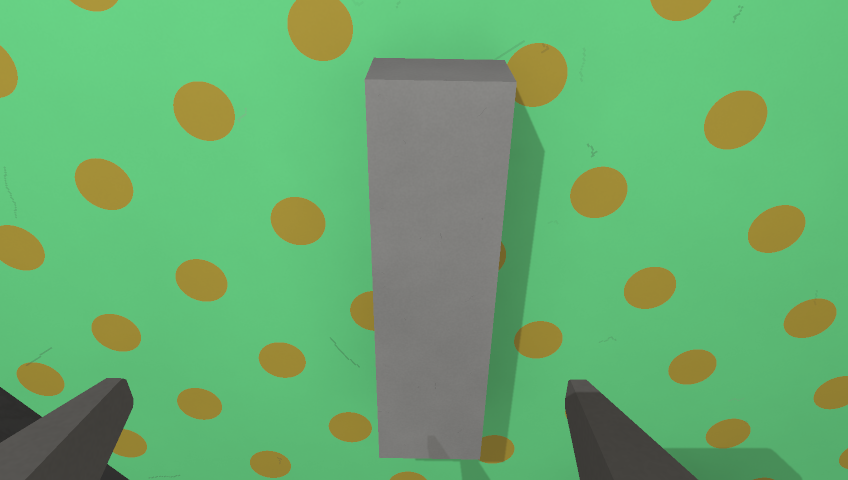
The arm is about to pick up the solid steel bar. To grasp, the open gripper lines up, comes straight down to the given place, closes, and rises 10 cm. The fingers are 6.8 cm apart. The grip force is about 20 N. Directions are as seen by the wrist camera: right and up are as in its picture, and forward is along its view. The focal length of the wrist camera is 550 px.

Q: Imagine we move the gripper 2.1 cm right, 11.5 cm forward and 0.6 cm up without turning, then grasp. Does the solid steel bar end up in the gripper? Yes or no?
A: Yes

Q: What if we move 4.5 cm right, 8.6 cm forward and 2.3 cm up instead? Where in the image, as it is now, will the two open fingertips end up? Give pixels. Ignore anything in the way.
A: [422, 241] and [641, 241]

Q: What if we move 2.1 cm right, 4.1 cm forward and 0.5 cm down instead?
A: [316, 362] and [610, 362]
